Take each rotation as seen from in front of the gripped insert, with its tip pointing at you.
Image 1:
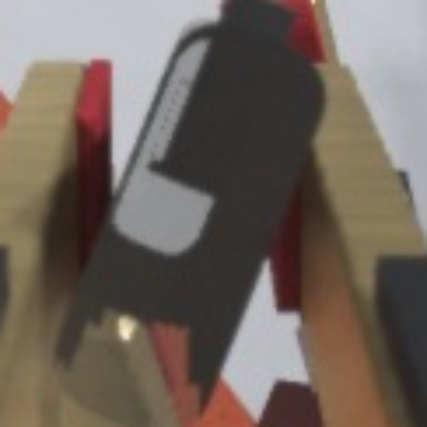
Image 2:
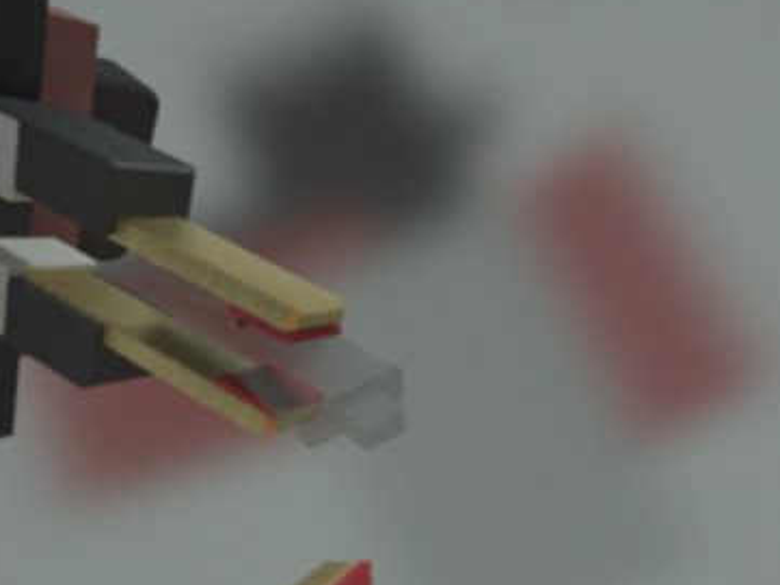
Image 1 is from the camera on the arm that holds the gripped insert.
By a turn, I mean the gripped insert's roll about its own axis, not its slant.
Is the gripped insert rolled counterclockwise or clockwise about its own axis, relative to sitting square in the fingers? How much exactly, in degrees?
22° counterclockwise
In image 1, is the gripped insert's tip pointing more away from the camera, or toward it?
away
